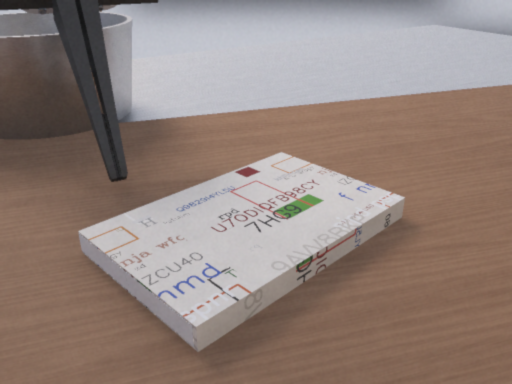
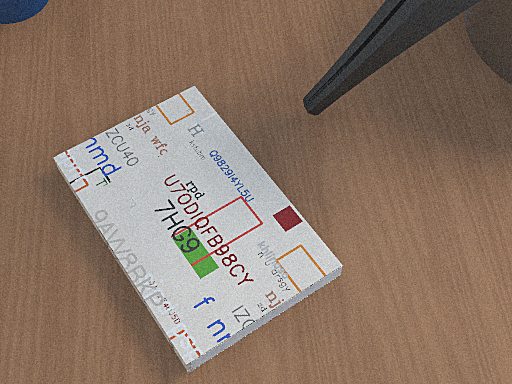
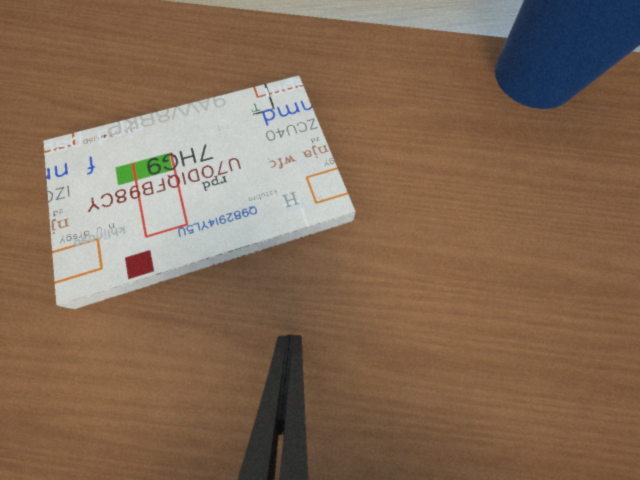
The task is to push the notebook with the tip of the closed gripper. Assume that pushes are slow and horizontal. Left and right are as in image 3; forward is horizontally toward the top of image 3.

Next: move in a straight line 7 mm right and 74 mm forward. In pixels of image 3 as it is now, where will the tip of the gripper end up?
(310, 178)

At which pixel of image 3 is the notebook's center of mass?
(198, 180)

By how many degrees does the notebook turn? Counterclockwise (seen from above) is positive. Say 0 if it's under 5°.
19

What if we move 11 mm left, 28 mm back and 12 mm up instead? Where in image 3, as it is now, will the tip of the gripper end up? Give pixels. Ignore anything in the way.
(252, 425)

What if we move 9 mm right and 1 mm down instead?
(312, 341)

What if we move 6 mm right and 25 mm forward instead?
(305, 280)
